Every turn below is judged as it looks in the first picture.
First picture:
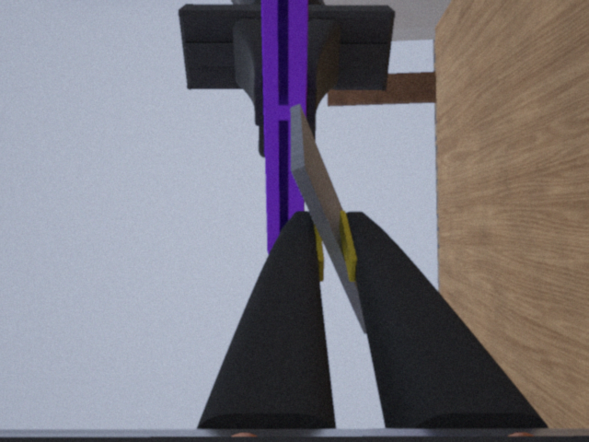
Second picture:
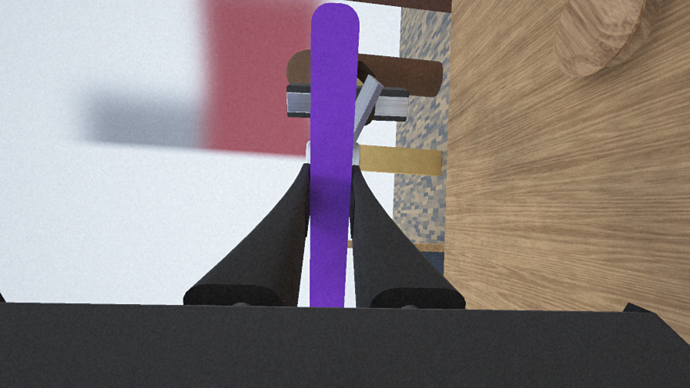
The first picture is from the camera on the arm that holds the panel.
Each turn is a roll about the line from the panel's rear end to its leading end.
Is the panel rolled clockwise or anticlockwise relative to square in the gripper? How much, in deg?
23° anticlockwise
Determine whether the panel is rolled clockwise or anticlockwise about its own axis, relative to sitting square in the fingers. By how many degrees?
23° anticlockwise
